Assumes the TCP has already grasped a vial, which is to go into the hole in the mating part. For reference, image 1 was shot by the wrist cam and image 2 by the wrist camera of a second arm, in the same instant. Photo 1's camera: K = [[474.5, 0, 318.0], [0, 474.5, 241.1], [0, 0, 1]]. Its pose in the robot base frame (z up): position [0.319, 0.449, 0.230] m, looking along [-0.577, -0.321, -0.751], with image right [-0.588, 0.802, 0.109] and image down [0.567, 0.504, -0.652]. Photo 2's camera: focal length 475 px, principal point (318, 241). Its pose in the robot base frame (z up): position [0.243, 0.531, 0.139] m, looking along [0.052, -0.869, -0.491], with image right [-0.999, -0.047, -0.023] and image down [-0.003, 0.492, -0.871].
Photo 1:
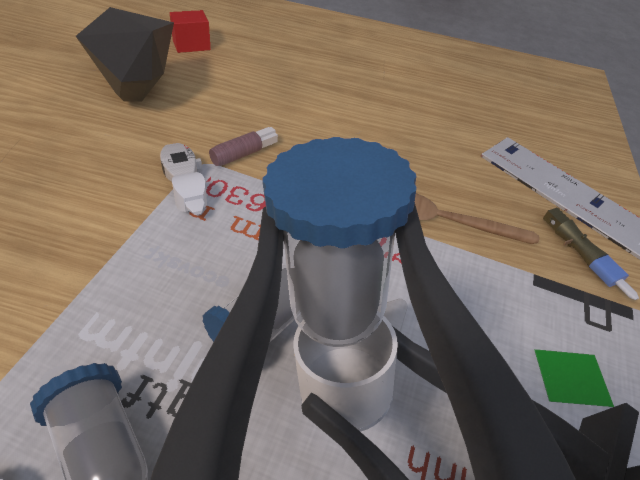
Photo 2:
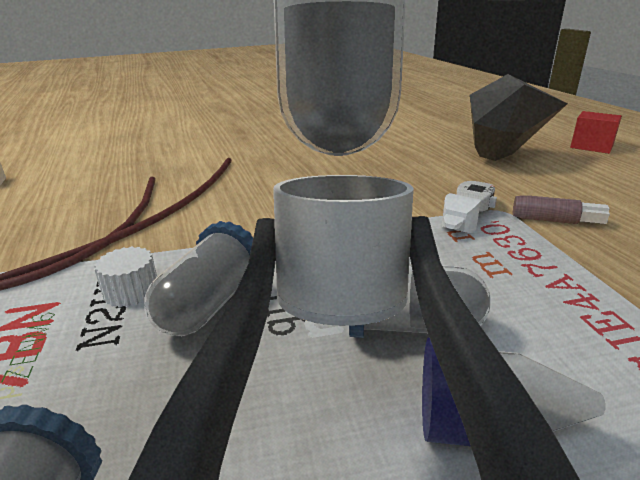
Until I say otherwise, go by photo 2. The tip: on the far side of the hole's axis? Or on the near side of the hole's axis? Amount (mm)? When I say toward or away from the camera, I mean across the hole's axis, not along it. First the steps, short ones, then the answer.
Photo 2: tip at (338, 153), hole at (342, 186)
Photo 1: tip at (338, 326), hole at (345, 341)
Let g be the gap along the axis, d the offset away from photo 2's camera, and s the offset to the right in photo 2
s ≈ -1.2 mm
In photo 2 it looks 7.8 mm out along the axis: 0.98 g + 0.19 d = 7.8
In photo 1 it looks -2.1 mm across the axis (right is positive): -0.82 d + 0.57 s = -2.1
Solving: g = 7.6 mm, d = 1.7 mm
So: 1.7 mm to the far side
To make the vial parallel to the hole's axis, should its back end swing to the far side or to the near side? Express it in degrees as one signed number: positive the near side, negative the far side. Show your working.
Tip at (338, 153)
30 mm back along its center line: (339, 17)
If it were straight, that would be at (339, 18)
The difference has a component of 0.8 px to the near side
At about 0.66 px/mm, that's 0.8 / 0.66 = 1.2 mm
Its back end leans asin(1.2 / 30) = 2° that way, so its tip points to the far side
So: -2
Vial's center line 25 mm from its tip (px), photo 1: (338, 272)
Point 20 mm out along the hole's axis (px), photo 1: (343, 300)
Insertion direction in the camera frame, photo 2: [0.00, 0.95, 0.30]
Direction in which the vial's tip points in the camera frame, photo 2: [0.01, 0.94, 0.34]
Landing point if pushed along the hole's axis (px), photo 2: (338, 185)
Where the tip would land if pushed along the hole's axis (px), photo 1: (338, 341)
